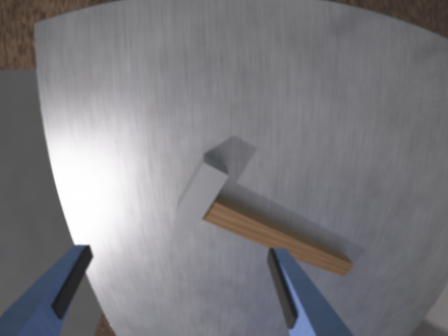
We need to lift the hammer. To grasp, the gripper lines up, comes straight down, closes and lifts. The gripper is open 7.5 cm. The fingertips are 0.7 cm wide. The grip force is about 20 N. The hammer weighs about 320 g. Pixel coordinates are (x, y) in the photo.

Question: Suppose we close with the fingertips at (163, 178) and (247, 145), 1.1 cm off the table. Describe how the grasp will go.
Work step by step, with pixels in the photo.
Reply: Way in: clear.
The fingers overlap it by 1.1 cm from their tips.
They meet a corner or a slope.
That's too steep for friction to hold.
Answer: It slips out as the fingers close.
